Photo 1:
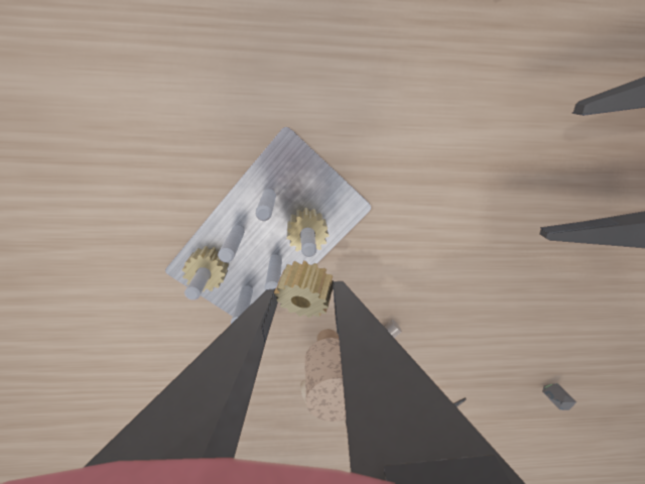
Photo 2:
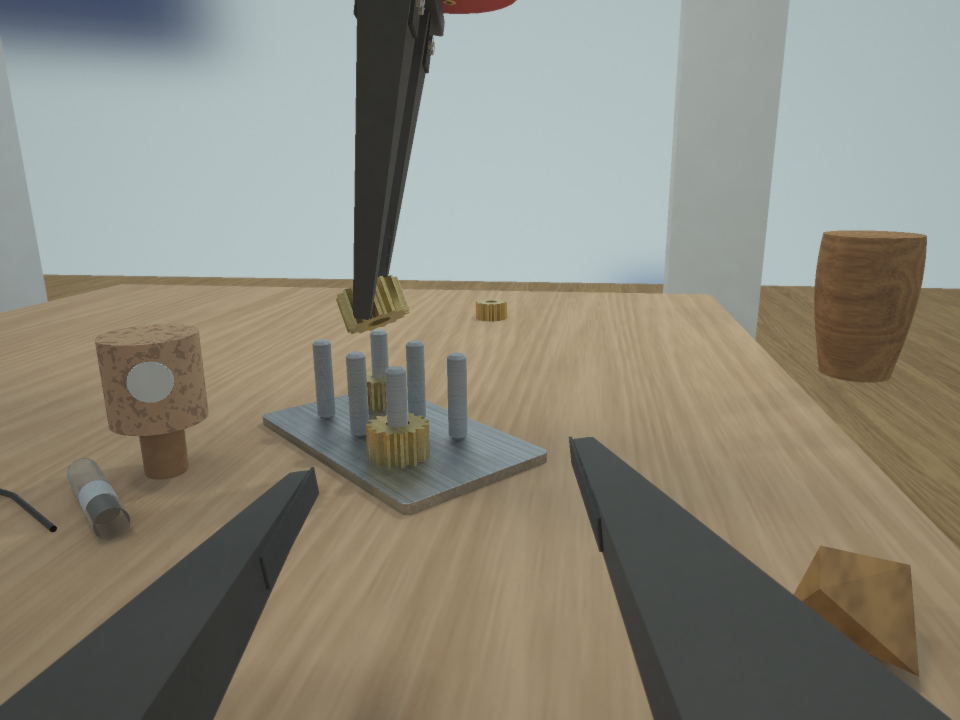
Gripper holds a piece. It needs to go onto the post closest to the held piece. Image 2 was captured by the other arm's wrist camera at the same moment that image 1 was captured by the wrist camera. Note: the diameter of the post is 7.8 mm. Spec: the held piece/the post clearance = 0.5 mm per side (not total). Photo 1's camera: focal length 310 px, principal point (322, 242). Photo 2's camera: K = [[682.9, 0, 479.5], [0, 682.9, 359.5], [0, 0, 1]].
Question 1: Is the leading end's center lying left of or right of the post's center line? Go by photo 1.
Left
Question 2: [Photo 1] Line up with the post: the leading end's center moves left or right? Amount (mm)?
1 mm right
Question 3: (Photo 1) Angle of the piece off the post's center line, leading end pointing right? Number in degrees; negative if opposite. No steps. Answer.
18
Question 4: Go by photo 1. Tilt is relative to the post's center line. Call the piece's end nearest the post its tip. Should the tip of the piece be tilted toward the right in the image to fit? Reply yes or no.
no
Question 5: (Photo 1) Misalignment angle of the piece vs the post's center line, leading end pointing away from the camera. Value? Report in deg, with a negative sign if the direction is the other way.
-23
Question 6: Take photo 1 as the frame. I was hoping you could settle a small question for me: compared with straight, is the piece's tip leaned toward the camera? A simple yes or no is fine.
Yes
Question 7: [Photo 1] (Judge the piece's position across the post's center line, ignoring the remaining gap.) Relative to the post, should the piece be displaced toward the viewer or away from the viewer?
Toward the viewer
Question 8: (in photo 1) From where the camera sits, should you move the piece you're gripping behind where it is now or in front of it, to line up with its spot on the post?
In front
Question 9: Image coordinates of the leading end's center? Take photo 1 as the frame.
(308, 277)
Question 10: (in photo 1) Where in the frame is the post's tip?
(309, 251)
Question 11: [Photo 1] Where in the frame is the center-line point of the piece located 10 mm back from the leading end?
(302, 296)
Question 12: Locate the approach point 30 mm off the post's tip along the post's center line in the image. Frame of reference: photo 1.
(312, 281)
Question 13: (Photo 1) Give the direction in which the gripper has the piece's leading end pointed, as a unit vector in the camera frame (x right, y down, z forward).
[0.22, -0.70, 0.68]
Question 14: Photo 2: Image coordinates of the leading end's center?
(379, 321)
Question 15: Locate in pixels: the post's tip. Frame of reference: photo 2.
(395, 367)
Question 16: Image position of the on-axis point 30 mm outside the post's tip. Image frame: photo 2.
(391, 286)
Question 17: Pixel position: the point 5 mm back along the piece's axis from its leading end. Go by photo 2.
(374, 309)
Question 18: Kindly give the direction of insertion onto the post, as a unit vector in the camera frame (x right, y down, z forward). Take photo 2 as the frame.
[0.01, 0.96, 0.26]
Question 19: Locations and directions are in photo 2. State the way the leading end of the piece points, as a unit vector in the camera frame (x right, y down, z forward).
[0.35, 0.93, -0.09]
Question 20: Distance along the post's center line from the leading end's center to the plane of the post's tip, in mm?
17 mm
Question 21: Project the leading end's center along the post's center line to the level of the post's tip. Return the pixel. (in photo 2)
(381, 366)
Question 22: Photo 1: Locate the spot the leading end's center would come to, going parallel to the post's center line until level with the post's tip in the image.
(307, 261)
